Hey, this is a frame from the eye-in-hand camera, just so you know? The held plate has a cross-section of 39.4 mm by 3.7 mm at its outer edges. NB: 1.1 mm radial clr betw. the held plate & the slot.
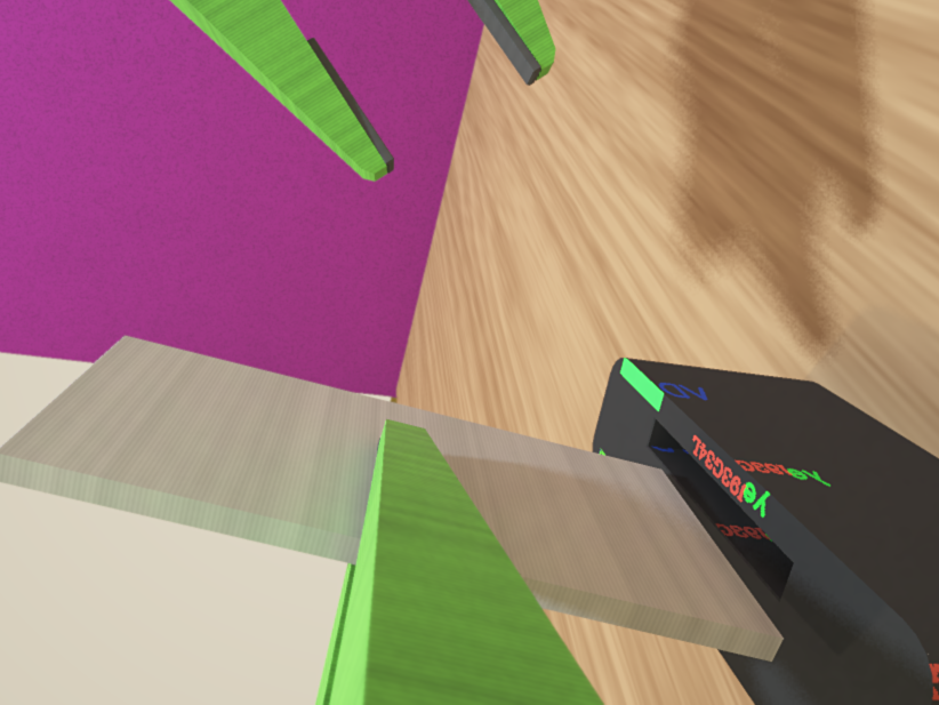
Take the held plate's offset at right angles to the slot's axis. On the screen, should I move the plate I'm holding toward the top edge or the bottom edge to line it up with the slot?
top
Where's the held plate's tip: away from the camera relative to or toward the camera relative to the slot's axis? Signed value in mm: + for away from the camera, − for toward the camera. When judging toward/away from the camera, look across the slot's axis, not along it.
-7.2
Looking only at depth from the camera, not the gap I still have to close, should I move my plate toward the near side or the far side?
Toward the far side.
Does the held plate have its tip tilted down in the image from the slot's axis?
Yes
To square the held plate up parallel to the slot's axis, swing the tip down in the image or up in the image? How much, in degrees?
8 deg up
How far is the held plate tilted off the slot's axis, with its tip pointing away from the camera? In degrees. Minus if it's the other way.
-1
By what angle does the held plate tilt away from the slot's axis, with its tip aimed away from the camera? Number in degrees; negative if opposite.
-1
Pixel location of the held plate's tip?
[708, 548]
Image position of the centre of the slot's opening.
[706, 493]
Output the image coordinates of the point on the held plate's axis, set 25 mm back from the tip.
[552, 510]
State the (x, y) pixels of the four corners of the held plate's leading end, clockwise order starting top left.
[662, 469], [784, 638], [773, 662], [655, 487]
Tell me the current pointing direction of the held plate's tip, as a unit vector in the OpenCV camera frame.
[0.97, 0.25, 0.06]
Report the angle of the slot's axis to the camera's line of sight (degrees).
57
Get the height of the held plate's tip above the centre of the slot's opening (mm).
4.7
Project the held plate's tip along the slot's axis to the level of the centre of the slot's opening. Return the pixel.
[736, 551]
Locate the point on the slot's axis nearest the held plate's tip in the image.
[680, 491]
